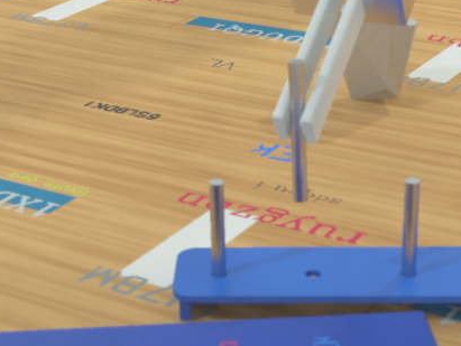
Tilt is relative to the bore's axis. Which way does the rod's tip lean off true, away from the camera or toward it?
Toward
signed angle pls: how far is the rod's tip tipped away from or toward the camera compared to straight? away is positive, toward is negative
-2°
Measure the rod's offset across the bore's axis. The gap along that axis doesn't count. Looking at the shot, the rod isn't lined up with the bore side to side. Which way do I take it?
Right
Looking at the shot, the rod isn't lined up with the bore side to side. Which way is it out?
Left
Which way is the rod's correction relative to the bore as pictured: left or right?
Right
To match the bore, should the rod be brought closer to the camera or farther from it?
Farther
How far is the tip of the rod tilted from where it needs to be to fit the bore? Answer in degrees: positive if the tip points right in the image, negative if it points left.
+2°
